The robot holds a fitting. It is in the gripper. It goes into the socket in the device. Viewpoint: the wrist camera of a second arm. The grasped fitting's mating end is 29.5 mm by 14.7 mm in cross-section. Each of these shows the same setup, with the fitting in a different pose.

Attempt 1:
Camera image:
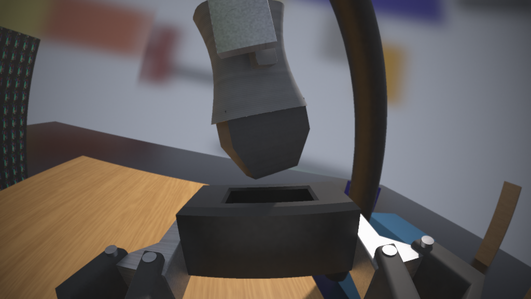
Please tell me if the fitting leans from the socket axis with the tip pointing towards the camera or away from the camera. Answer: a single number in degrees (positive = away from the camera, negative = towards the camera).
1.3

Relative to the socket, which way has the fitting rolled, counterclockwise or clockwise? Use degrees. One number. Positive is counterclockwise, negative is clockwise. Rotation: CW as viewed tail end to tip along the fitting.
26.7

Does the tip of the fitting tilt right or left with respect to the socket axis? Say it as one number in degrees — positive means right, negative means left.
9.6

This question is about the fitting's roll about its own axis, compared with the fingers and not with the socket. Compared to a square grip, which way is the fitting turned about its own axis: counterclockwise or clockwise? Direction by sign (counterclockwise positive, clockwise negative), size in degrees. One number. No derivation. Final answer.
26.7

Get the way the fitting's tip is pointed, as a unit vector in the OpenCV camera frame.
[0.20, 0.97, 0.14]

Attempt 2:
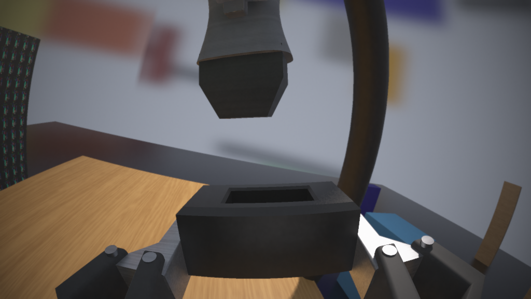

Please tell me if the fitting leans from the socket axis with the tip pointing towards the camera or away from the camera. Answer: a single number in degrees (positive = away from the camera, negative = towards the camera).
0.0

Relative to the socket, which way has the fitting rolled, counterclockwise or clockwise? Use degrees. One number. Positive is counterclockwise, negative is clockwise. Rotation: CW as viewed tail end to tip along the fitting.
-11.6

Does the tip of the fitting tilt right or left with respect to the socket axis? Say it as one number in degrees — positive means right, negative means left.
0.0

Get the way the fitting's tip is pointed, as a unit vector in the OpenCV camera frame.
[0.03, 0.99, 0.13]

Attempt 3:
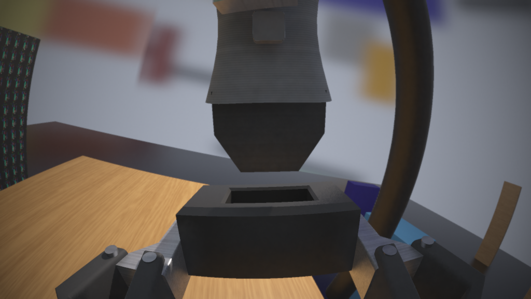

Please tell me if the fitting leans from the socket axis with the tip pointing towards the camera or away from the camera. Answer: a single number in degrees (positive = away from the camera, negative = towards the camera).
12.2

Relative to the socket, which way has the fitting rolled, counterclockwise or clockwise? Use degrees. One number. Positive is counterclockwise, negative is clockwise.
0.4

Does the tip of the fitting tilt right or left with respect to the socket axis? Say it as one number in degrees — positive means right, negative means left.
-0.9

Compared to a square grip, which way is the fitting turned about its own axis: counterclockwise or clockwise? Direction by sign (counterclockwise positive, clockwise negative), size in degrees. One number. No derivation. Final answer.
10.6

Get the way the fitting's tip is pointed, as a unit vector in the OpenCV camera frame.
[0.02, 0.94, 0.33]

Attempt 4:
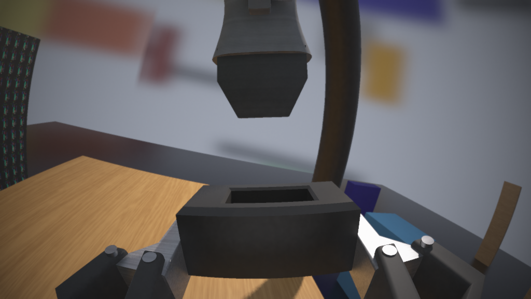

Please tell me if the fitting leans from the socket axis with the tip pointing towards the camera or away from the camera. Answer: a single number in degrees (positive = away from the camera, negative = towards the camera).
0.0

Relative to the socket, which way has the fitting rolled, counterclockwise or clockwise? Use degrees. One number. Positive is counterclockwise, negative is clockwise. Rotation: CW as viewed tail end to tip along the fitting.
-1.0

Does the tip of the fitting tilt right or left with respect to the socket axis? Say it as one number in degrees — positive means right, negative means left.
0.0

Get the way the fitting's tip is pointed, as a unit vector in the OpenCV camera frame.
[0.03, 0.99, 0.13]

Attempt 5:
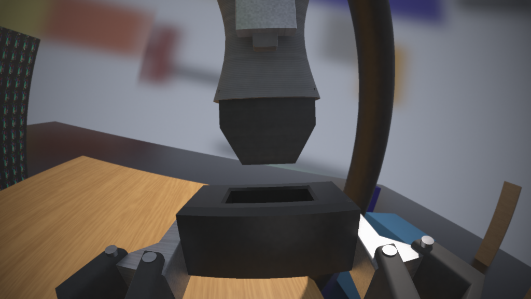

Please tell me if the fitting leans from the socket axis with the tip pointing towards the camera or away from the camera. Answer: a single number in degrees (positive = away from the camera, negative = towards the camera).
0.0

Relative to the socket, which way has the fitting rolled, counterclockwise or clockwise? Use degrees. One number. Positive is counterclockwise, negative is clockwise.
0.0

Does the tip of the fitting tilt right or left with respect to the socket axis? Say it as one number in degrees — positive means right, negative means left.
0.0

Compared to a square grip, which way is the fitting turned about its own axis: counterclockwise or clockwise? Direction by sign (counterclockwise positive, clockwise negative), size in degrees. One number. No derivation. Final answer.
0.0

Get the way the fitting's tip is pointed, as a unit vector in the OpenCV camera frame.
[0.03, 0.99, 0.13]

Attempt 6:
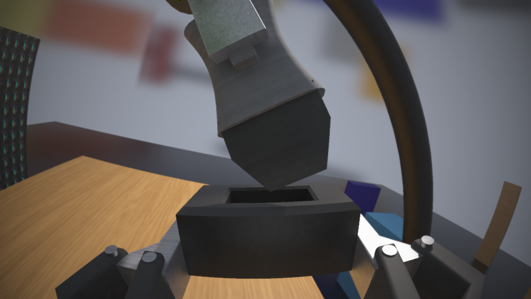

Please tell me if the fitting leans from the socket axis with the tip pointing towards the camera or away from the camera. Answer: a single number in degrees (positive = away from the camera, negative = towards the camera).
-11.6

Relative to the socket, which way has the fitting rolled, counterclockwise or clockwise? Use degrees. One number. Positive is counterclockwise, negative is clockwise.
-9.2

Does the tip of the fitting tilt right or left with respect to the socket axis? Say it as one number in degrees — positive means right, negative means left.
21.3

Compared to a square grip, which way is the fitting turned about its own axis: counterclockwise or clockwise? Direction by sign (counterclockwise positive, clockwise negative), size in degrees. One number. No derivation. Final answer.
0.0

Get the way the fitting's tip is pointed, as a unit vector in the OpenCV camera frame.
[0.38, 0.92, -0.10]

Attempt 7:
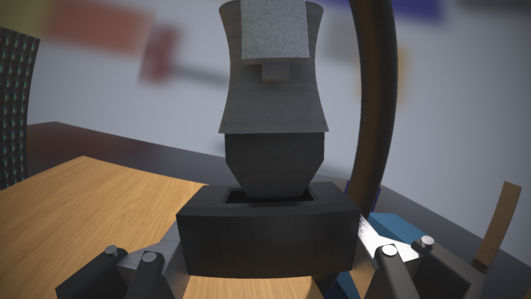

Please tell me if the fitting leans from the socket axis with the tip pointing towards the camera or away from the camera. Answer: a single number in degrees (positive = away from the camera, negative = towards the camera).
0.9

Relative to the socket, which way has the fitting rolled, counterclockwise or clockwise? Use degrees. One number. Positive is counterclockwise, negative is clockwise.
2.3

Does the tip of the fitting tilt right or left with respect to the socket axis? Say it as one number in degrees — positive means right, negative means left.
-0.9

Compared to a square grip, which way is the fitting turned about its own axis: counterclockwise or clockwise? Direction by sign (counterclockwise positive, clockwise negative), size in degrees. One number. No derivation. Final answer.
2.4

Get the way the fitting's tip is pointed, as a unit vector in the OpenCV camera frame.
[0.02, 0.99, 0.14]

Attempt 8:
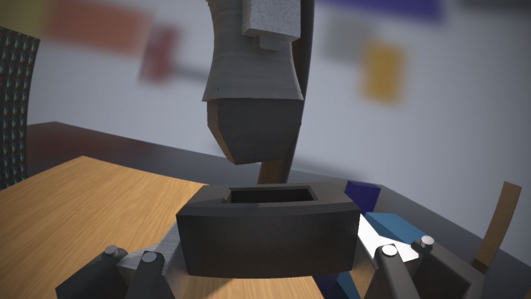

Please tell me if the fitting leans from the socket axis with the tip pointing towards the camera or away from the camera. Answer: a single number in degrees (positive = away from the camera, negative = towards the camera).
2.3

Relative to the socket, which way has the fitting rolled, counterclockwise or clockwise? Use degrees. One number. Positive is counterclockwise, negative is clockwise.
27.5

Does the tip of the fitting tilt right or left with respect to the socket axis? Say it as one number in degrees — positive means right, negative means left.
-1.1

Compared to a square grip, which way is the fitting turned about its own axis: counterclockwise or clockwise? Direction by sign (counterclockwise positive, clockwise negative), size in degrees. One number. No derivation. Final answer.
0.0

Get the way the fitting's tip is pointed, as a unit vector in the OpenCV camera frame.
[0.01, 0.99, 0.17]
